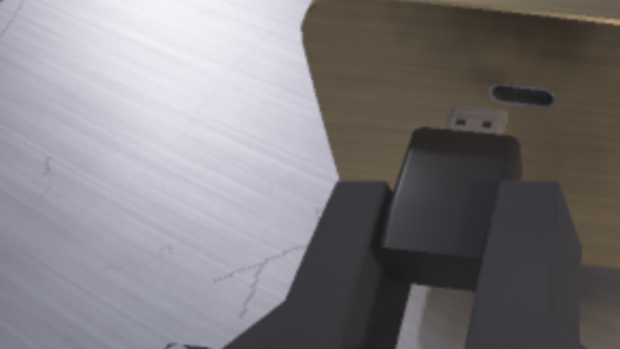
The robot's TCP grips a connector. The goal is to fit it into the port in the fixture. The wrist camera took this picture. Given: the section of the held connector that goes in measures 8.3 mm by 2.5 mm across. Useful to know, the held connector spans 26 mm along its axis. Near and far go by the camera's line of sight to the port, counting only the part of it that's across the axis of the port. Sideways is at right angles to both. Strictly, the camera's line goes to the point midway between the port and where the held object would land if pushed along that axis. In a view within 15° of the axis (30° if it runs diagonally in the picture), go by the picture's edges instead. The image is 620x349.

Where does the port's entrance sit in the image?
(522, 95)

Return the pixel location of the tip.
(479, 112)

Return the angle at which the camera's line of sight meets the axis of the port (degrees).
48 degrees

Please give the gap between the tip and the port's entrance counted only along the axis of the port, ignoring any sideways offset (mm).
3 mm

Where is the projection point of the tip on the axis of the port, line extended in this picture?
(517, 112)

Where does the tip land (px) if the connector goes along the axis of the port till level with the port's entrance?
(484, 95)

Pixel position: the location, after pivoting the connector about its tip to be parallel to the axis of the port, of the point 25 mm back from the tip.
(437, 261)

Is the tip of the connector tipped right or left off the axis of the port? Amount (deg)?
0 degrees

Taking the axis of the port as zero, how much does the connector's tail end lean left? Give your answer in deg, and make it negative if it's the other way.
0

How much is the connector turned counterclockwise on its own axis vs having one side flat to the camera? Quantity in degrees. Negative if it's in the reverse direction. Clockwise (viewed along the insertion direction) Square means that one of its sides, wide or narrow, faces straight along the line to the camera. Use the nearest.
17

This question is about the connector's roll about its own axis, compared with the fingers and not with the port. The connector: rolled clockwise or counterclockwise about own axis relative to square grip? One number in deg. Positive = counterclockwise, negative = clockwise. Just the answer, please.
-10
